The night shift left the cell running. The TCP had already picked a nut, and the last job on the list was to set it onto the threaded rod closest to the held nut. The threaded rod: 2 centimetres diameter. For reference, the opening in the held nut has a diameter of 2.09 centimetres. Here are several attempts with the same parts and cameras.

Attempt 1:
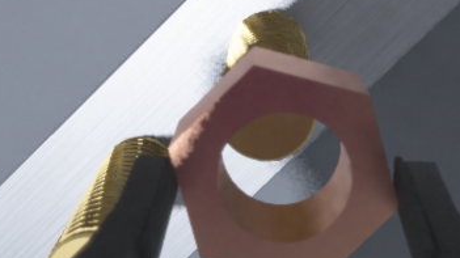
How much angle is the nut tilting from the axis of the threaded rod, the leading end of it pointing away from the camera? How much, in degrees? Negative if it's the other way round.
2

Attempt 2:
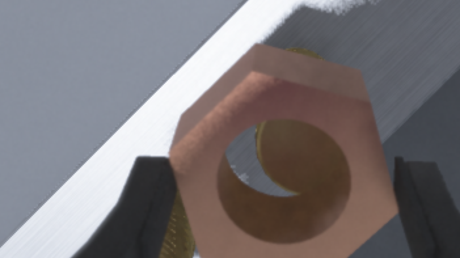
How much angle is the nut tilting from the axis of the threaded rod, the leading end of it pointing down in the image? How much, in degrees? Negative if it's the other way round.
-8

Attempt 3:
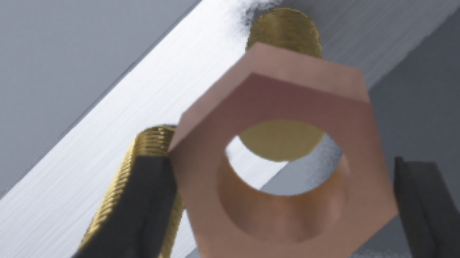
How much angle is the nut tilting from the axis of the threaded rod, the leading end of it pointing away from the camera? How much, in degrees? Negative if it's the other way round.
-1

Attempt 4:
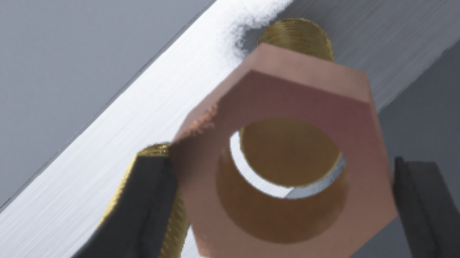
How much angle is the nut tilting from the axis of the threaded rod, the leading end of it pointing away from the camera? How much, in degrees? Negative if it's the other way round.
0

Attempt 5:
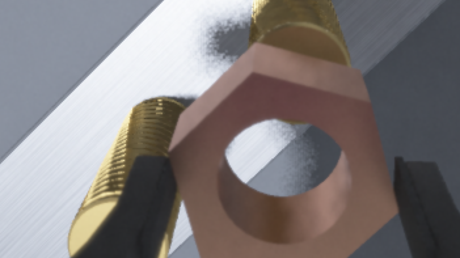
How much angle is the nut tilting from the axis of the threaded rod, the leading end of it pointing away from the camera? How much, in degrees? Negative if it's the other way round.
-1
